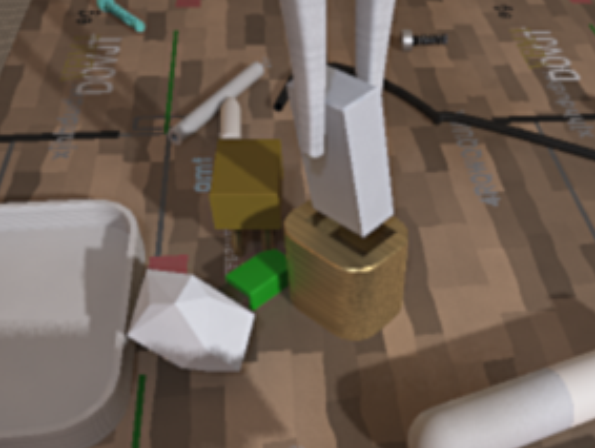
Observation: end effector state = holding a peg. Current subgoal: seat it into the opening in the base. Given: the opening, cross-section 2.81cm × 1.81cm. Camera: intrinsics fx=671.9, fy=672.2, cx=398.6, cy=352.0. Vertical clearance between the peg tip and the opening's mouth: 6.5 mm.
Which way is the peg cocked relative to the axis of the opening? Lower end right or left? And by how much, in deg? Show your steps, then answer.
Lower end at (353, 212)
30 mm back along its center line: (340, 136)
If it were straight, that would be at (353, 135)
The difference has a component of 13.1 px left
At about 3.23 px/mm, that's 13.1 / 3.23 = 4.1 mm
Its tail end leans asin(4.1 / 30) = 8° that way, so its lower end points right
So: 8 degrees right
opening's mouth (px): (350, 226)
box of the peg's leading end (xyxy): [316, 189, 390, 236]
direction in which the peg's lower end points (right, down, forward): [0.08, 0.62, 0.78]
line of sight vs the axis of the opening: 50 degrees
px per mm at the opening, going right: 2.8
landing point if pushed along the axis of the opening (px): (352, 227)
